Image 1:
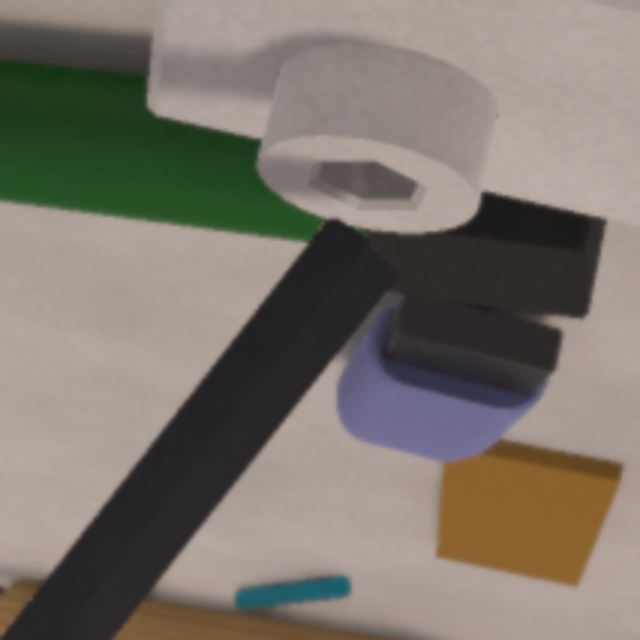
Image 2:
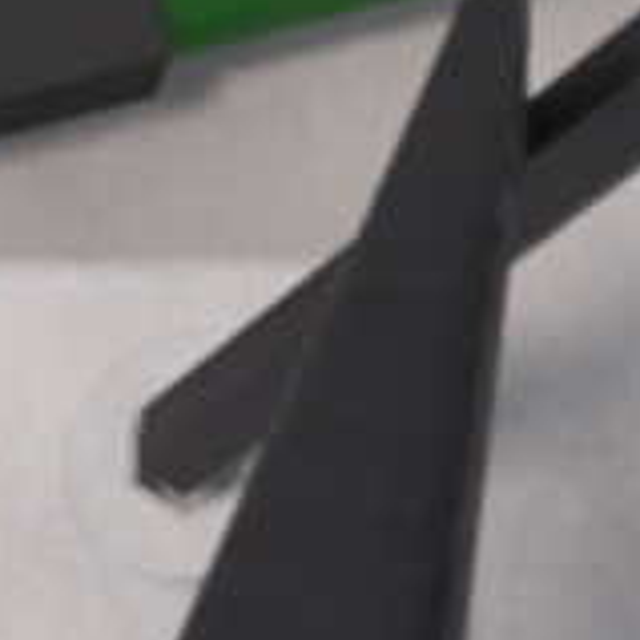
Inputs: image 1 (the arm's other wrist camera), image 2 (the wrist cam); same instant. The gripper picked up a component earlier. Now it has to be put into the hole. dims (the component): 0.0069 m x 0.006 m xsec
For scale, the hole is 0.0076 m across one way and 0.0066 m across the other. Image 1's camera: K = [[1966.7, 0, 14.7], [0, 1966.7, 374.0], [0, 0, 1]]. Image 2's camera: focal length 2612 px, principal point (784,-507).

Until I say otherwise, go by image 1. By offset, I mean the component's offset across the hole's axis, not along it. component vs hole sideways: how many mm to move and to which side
0.8 mm, left

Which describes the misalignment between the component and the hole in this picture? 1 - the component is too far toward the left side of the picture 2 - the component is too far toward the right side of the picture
2

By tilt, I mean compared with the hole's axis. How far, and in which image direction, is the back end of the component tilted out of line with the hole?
25° to the left

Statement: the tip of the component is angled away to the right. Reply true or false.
true

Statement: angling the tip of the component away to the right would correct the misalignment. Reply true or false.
false

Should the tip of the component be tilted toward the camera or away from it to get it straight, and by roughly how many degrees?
Away from the camera, 16°

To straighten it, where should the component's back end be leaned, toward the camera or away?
It should be leaned toward the camera.
